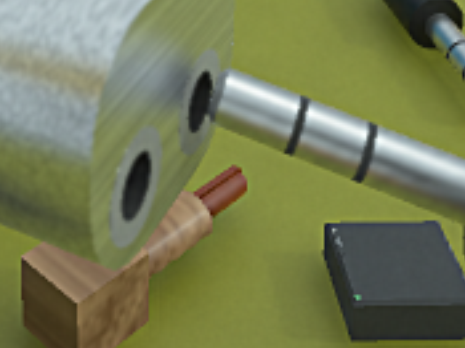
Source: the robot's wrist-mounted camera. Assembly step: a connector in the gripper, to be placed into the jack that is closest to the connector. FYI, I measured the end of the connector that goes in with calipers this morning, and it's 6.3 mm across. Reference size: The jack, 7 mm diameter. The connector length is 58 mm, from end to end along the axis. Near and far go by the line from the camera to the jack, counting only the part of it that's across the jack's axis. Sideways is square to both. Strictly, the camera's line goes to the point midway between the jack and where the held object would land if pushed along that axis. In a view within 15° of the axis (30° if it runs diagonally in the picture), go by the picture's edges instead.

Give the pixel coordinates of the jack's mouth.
(199, 101)
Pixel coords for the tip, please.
(213, 92)
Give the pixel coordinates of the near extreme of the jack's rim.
(190, 98)
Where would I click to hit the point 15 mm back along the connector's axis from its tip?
(345, 144)
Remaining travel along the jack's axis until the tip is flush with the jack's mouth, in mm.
2 mm
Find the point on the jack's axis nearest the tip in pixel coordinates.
(214, 105)
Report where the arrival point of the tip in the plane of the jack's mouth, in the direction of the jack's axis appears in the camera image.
(198, 87)
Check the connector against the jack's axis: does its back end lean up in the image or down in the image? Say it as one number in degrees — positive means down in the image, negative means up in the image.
+5
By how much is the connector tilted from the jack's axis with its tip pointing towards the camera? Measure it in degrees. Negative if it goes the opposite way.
+19
